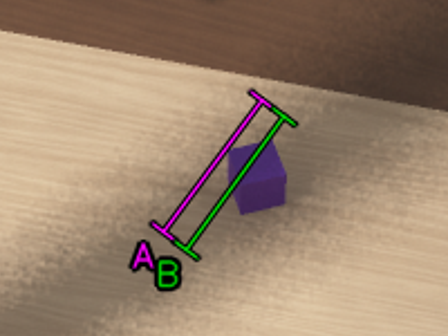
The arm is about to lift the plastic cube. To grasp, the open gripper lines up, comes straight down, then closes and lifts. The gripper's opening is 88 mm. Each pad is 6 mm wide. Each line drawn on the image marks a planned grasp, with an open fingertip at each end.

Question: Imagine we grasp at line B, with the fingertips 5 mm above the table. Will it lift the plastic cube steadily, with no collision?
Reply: No
